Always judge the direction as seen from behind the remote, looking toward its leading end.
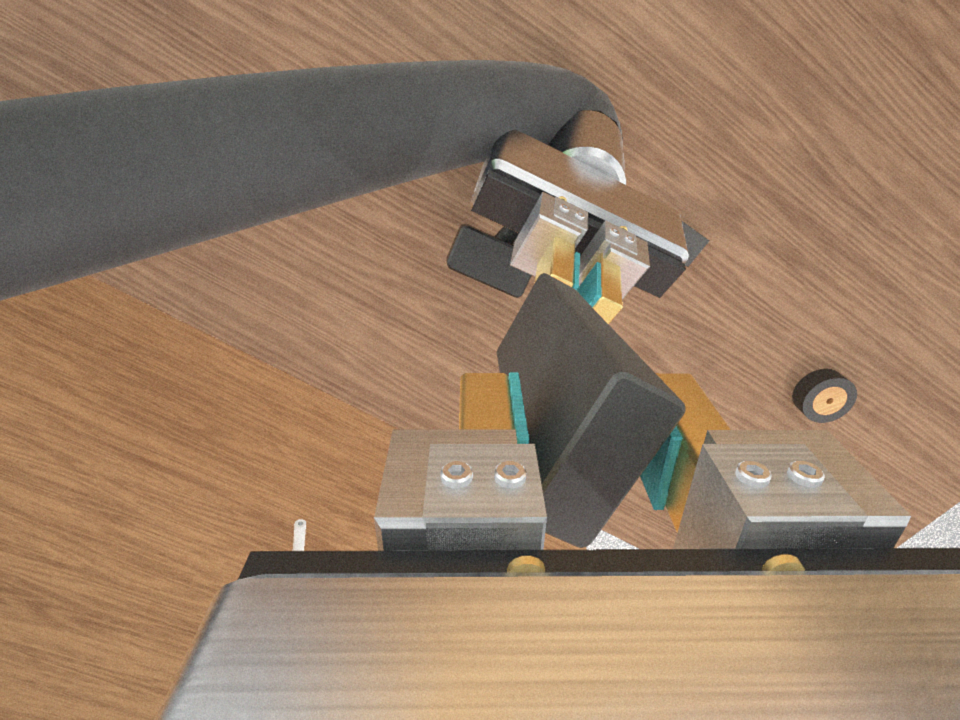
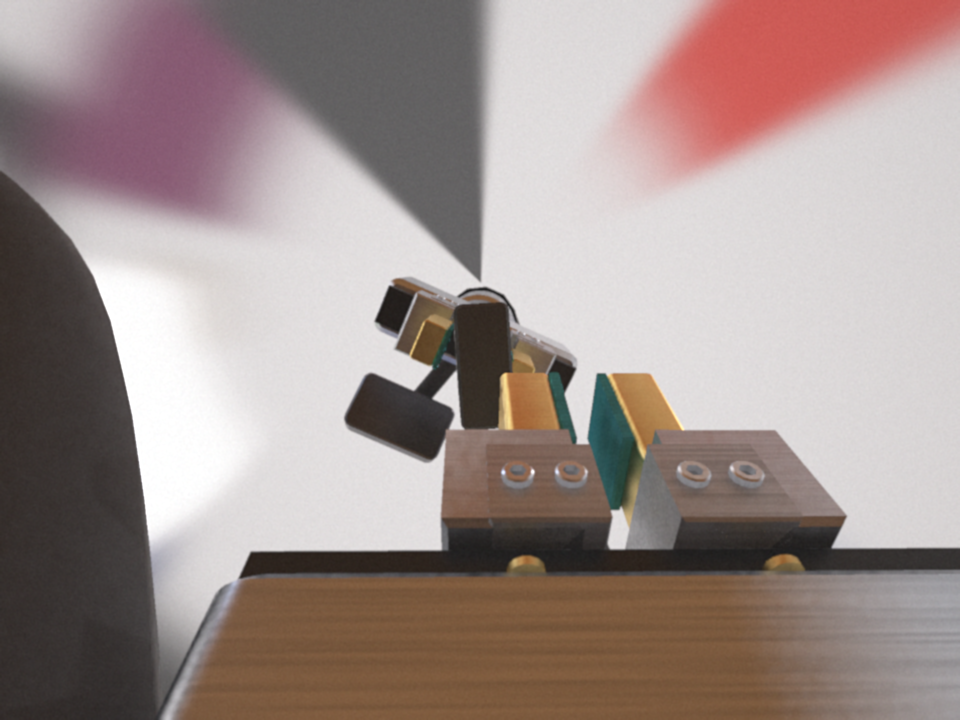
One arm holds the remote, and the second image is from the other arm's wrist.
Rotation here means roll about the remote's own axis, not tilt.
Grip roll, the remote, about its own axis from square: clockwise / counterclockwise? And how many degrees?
Clockwise, 27°
